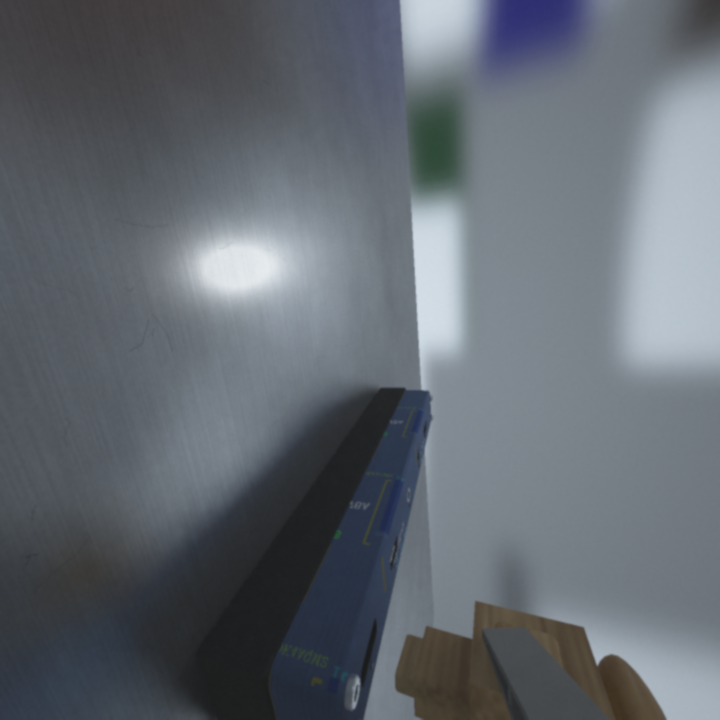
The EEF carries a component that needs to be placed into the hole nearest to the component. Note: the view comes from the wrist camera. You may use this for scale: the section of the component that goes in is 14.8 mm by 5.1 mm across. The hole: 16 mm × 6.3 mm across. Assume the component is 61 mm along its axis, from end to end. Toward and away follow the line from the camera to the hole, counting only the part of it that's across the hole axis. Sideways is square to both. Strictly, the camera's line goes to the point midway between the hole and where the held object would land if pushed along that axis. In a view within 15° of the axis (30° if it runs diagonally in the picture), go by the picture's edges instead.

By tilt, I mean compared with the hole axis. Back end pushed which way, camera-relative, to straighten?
Away from the camera.

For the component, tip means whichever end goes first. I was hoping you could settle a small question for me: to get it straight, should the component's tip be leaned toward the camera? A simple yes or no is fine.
Yes

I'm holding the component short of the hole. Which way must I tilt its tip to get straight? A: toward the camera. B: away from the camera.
A

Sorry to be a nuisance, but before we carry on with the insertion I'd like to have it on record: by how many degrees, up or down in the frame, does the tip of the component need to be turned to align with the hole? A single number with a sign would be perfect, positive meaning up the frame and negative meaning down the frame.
-1.8°
